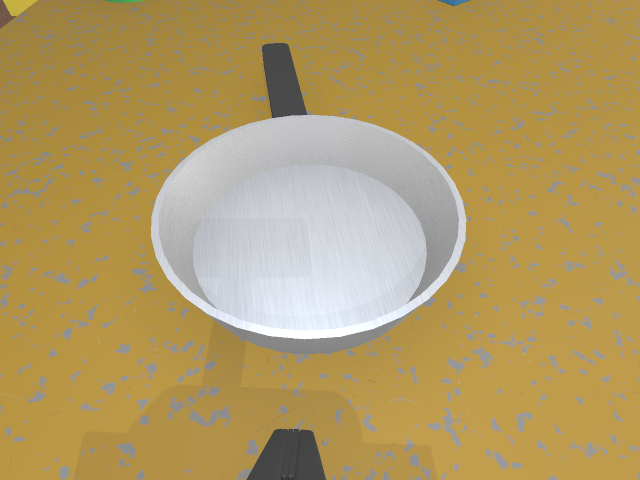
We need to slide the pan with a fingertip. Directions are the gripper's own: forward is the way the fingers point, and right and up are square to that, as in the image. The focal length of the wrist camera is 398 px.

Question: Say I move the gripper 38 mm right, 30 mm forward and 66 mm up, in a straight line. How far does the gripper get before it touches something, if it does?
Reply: About 37 mm
